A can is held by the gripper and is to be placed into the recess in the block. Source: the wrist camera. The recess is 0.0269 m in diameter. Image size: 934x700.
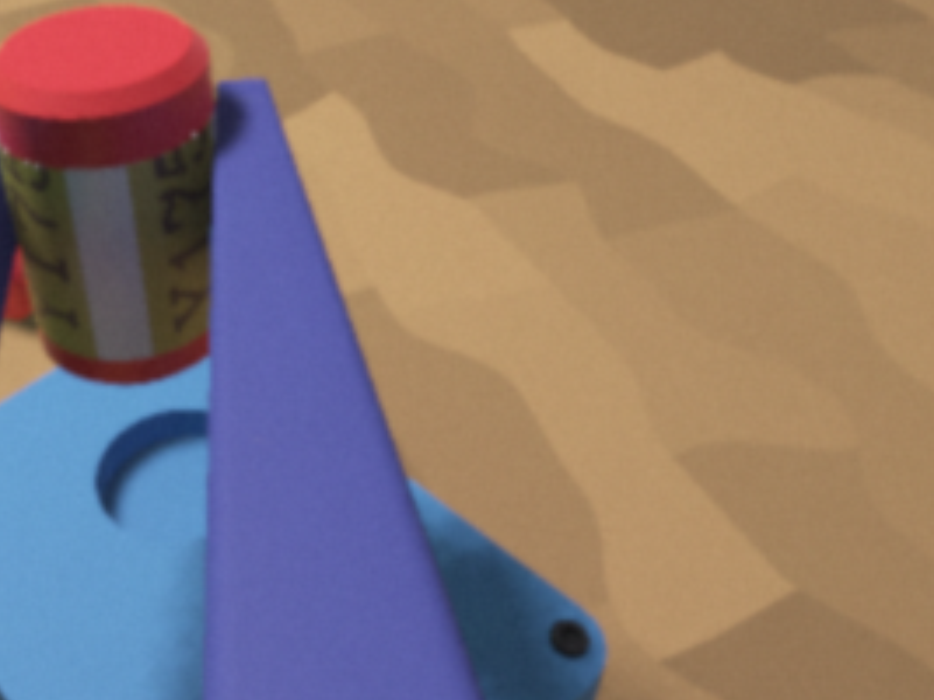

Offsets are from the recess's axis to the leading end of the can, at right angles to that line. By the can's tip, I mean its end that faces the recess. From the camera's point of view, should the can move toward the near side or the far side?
Toward the far side.
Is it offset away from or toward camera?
Toward
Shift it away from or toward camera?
Away
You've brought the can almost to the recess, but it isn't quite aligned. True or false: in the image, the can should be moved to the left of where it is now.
False
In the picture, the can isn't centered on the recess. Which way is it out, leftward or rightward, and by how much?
Leftward, 2.0 mm
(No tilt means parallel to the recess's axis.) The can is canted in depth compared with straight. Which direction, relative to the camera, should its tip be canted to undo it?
Away from the camera
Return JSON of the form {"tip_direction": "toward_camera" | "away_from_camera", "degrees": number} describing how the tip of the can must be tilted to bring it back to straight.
{"tip_direction": "away_from_camera", "degrees": 3}
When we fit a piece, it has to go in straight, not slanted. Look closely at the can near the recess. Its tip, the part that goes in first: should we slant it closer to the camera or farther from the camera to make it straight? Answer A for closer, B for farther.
B
